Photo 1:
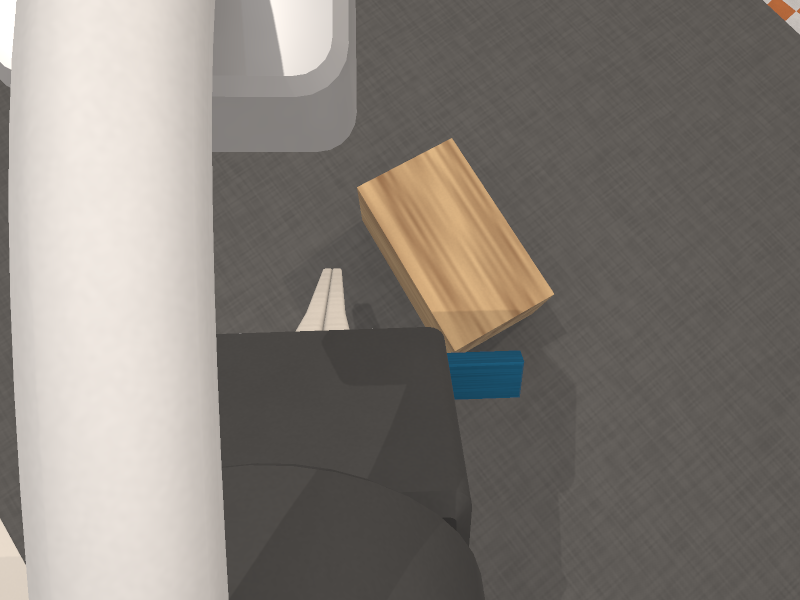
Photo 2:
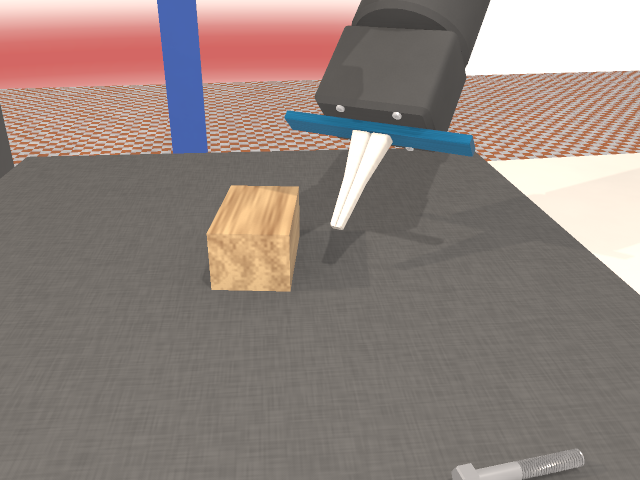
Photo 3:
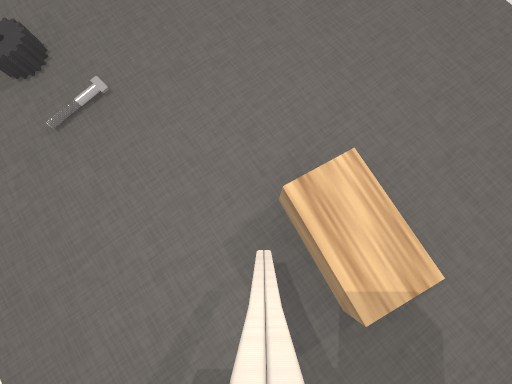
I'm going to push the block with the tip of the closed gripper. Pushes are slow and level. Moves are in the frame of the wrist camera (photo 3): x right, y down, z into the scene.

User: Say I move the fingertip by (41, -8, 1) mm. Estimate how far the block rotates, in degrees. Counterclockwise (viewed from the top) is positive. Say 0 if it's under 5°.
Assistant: 0

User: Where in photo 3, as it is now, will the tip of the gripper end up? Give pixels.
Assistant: (347, 235)

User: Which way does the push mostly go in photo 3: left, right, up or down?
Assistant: right

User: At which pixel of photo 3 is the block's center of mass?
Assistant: (348, 232)
